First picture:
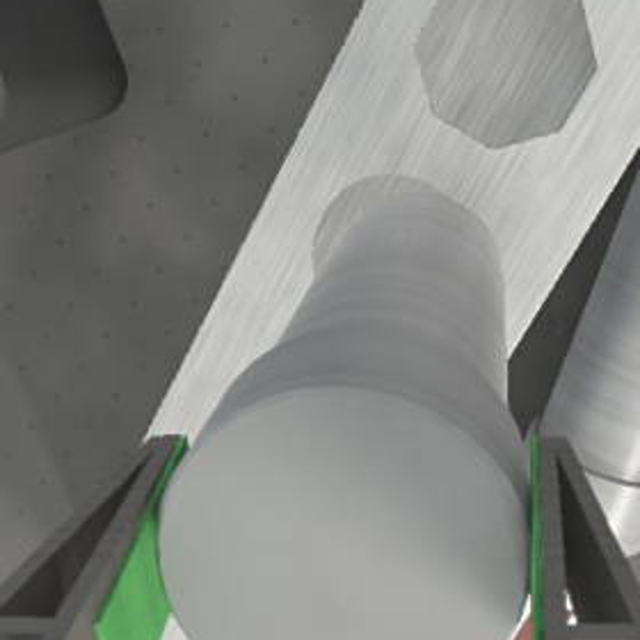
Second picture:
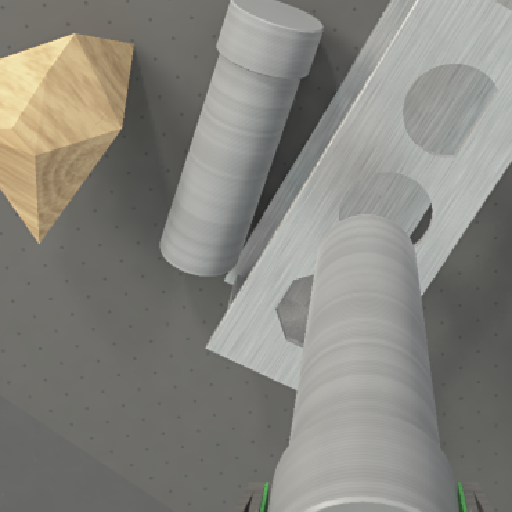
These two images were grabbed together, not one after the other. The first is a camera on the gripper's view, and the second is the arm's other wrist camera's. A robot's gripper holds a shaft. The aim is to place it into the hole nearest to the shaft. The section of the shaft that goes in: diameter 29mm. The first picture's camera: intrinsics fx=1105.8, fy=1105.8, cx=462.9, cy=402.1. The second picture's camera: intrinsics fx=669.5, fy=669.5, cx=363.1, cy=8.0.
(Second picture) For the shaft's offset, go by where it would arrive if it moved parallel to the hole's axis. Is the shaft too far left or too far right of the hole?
left
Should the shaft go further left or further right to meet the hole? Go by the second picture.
right
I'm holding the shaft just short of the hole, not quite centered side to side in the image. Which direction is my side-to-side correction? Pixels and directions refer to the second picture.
Rightward.
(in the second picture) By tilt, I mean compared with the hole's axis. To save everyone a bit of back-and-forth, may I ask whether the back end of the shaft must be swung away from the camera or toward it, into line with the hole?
Away
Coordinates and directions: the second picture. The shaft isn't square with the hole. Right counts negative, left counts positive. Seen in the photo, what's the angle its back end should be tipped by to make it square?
-2°
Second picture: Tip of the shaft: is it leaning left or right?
Right.
